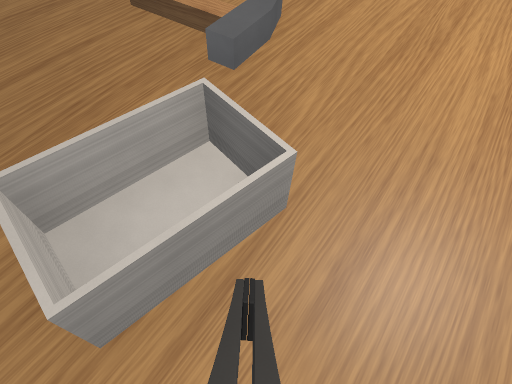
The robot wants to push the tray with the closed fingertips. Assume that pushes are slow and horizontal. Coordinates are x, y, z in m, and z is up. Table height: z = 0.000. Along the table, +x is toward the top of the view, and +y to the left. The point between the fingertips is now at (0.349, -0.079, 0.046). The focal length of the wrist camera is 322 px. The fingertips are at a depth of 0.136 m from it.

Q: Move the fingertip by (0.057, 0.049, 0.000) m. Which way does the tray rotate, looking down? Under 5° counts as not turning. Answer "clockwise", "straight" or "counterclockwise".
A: straight

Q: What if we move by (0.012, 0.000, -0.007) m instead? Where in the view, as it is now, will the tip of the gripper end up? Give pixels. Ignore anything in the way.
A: (248, 273)

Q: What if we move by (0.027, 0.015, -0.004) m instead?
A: (218, 241)

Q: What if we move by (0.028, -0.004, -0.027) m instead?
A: (256, 260)

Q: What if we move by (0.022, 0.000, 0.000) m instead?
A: (249, 248)
